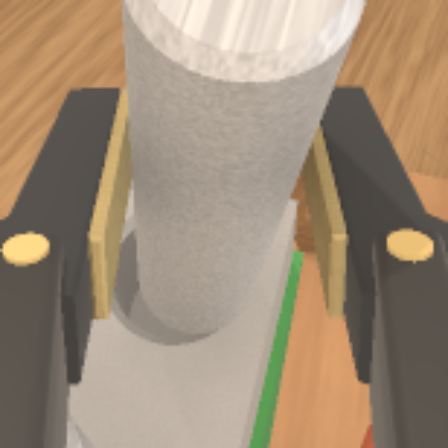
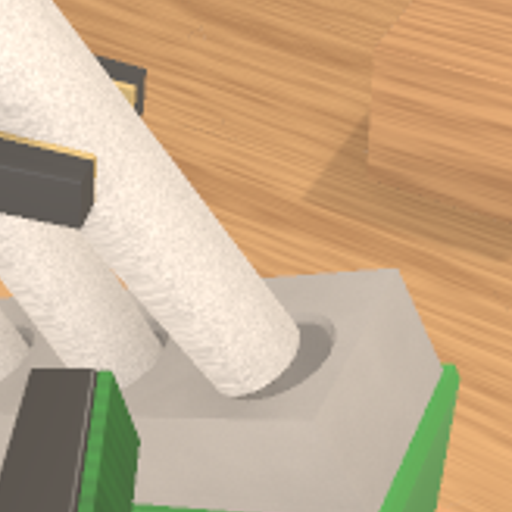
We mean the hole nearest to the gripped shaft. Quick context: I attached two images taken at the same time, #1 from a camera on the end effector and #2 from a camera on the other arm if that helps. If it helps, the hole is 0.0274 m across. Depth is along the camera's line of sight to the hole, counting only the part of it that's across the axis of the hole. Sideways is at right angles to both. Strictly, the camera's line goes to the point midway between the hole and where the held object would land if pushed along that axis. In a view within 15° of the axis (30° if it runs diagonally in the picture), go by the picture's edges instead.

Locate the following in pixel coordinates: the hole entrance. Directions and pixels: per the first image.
(175, 269)
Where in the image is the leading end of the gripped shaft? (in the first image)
(196, 275)
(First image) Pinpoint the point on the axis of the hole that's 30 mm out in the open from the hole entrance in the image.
(163, 211)
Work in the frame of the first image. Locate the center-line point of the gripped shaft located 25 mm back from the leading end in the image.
(202, 239)
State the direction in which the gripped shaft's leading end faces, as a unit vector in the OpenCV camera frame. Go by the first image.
[-0.06, 0.50, 0.86]
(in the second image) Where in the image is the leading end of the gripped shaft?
(260, 361)
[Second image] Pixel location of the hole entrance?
(276, 354)
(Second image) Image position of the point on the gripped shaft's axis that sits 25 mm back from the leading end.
(202, 289)
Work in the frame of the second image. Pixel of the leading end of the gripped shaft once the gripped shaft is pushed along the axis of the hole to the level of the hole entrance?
(264, 368)
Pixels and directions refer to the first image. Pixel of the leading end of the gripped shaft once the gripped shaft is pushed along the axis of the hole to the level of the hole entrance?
(197, 279)
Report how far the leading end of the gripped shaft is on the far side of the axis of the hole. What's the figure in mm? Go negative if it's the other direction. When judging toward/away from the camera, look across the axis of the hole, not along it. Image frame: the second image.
-2.9
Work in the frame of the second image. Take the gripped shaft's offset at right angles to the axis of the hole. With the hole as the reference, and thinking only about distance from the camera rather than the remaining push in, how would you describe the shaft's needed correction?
Further from the camera
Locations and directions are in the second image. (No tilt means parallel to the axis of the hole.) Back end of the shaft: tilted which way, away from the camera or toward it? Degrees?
Toward the camera, 2°
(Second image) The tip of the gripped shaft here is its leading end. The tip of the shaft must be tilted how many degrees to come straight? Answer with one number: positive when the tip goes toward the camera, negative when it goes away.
+2°
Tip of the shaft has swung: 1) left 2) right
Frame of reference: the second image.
2
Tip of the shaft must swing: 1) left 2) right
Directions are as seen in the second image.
1
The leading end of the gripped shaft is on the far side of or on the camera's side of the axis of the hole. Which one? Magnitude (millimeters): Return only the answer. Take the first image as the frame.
3.1 mm to the camera's side
